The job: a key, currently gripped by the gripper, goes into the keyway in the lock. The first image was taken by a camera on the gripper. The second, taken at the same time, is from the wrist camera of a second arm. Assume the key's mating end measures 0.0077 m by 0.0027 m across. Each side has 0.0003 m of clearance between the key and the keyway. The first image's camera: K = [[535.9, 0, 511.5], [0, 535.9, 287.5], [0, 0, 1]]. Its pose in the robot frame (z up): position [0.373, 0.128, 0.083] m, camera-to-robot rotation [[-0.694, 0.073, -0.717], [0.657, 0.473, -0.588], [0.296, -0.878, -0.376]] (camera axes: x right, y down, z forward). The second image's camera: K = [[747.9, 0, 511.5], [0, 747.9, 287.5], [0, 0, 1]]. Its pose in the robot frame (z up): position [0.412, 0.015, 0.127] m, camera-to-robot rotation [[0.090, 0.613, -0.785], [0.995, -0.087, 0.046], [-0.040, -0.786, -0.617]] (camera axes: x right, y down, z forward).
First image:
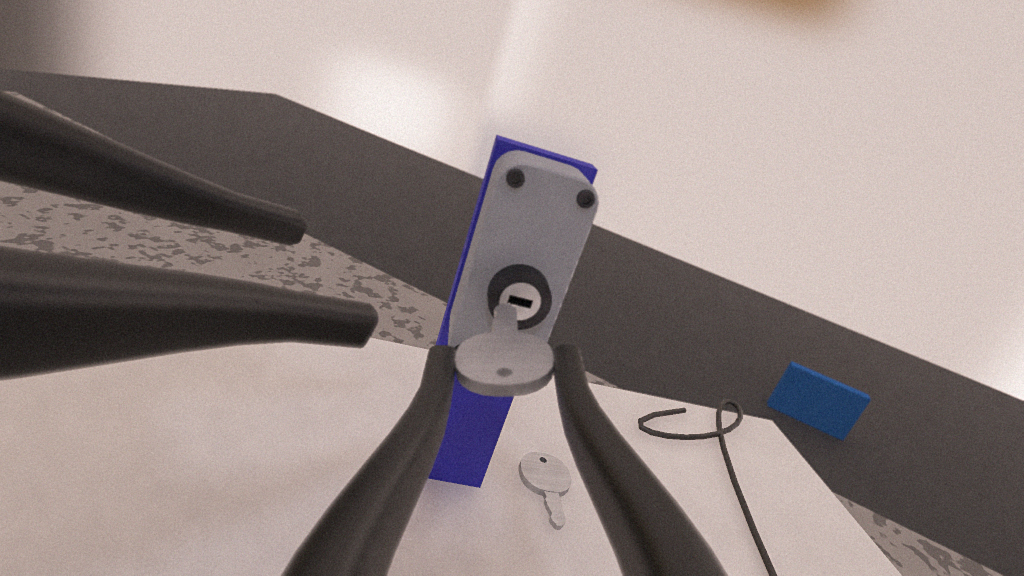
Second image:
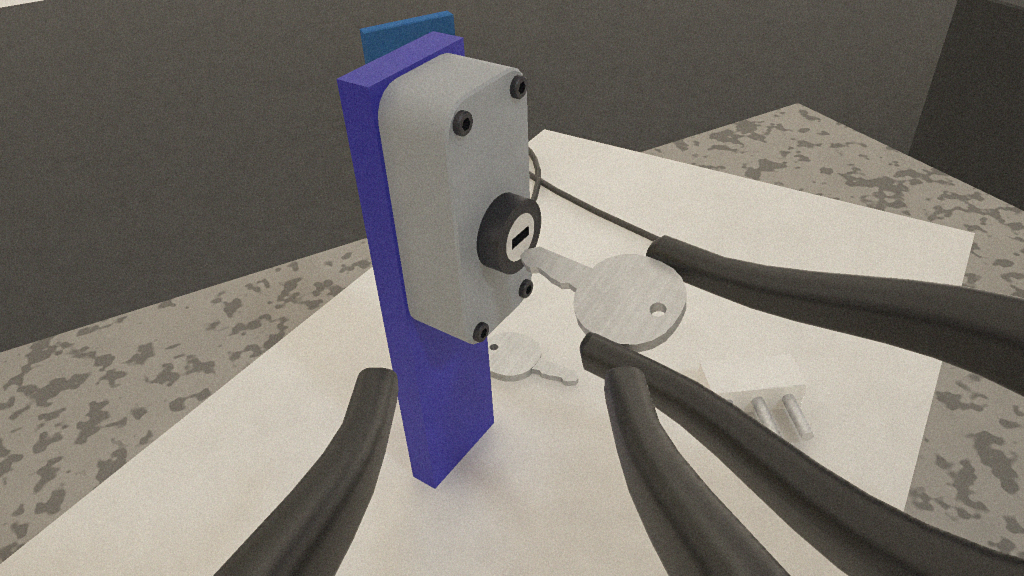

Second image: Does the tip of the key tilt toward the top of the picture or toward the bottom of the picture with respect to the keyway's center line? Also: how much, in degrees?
Up, 3°
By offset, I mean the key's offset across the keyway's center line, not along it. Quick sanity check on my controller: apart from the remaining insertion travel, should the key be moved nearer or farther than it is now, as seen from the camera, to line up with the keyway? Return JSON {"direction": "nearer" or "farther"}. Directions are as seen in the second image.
{"direction": "farther"}
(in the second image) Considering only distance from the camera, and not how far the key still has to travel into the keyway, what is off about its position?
It is too close to the camera
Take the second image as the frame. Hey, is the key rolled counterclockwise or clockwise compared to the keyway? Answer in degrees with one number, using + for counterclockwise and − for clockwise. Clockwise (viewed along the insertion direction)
17
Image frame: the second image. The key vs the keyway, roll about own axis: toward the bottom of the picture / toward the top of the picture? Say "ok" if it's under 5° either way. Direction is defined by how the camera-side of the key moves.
Down
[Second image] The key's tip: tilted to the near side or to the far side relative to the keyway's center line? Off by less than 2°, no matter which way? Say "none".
none
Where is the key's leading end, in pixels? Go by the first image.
(504, 307)
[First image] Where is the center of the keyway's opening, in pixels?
(520, 301)
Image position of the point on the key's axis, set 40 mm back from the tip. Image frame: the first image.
(504, 378)
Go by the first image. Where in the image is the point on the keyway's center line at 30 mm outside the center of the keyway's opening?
(529, 348)
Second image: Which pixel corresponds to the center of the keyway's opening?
(520, 237)
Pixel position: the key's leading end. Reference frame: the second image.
(523, 255)
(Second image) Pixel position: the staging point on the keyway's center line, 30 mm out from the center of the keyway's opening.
(618, 271)
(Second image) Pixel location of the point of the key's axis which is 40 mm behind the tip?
(657, 313)
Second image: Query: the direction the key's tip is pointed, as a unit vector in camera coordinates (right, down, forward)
[-0.80, -0.37, 0.48]
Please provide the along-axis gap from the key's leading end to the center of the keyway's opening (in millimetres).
5 mm
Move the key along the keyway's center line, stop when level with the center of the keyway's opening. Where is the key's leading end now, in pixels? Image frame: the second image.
(509, 250)
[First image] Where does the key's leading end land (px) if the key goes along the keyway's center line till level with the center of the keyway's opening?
(503, 301)
